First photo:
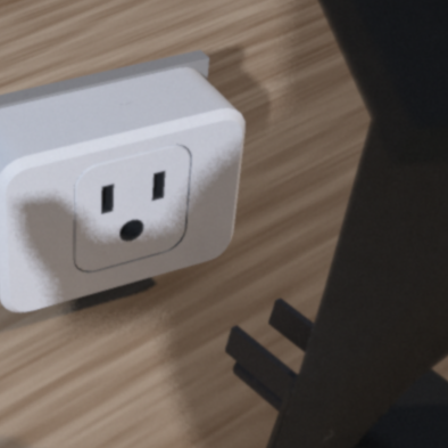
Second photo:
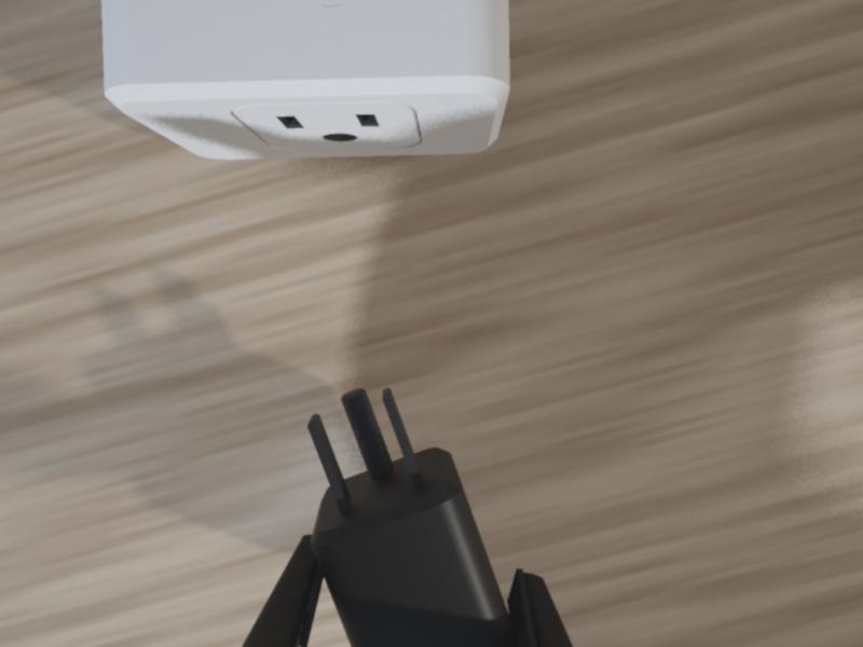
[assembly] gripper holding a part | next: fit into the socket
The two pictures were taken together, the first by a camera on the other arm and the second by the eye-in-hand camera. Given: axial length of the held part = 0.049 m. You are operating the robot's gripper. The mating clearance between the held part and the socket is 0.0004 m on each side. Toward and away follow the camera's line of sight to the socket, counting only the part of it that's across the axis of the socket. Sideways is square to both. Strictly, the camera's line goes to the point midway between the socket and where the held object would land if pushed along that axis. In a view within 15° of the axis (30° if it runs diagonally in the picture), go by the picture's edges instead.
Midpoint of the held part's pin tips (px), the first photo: (245, 341)
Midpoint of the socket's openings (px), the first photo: (132, 210)
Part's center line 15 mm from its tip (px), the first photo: (307, 392)
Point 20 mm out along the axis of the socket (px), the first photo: (173, 264)
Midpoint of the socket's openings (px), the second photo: (334, 129)
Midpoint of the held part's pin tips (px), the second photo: (350, 398)
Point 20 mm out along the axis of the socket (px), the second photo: (337, 246)
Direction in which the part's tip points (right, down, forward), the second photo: [-0.33, -0.94, -0.11]
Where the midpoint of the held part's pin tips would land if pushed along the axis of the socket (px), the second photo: (344, 127)
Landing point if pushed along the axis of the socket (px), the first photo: (140, 204)
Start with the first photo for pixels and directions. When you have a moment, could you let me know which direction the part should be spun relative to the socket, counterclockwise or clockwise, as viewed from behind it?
Counterclockwise
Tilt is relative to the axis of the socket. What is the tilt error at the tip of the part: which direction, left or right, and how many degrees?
Left, 13°
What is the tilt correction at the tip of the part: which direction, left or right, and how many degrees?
Right, 13°
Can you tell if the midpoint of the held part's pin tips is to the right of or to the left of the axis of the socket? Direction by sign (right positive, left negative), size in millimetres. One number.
2
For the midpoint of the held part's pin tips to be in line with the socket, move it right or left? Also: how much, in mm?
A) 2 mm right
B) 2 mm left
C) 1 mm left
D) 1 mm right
B
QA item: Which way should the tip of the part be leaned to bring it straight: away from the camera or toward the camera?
The tip should be leaned 14° away from the camera.
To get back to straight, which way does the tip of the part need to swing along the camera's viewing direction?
Away from the camera
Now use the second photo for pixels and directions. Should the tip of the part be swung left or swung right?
It should be swung right.
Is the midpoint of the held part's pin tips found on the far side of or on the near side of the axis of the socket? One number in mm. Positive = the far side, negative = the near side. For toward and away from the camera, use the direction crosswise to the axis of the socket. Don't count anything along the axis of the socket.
-1
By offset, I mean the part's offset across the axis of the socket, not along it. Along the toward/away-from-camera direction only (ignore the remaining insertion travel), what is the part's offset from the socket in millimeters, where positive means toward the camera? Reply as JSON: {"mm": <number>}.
{"mm": 1}
